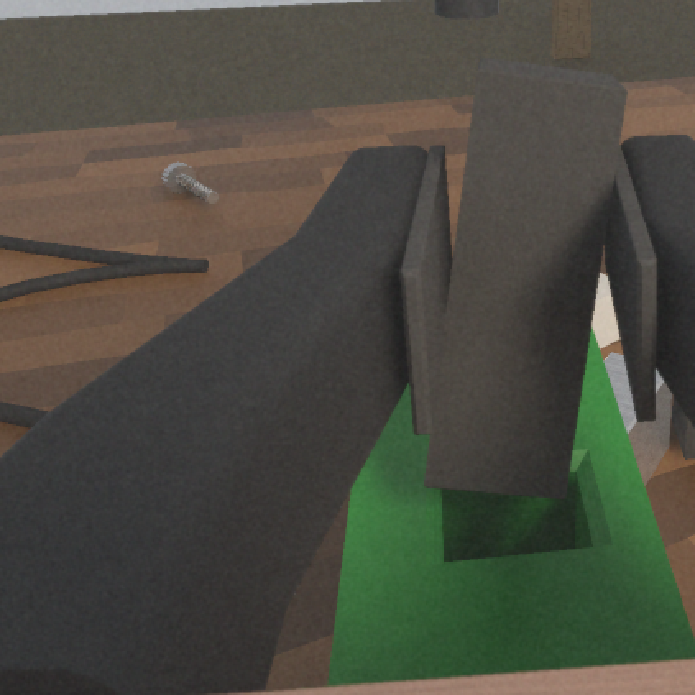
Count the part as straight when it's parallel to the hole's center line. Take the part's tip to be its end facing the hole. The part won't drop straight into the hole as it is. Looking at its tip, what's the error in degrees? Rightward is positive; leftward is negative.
-8°

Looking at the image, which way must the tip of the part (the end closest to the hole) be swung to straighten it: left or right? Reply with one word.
right

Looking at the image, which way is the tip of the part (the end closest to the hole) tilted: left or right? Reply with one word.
left

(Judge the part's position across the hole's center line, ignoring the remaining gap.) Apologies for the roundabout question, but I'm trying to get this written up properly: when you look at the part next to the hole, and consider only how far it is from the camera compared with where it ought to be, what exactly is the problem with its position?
It's too close to the camera

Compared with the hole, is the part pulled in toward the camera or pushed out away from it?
Pulled in

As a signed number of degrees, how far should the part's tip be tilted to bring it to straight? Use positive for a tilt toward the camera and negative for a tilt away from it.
-7°

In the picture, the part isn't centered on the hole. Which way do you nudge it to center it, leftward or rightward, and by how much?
Rightward, 2 mm

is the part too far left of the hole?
yes

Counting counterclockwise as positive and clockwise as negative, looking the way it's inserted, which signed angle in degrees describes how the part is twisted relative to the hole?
-5°
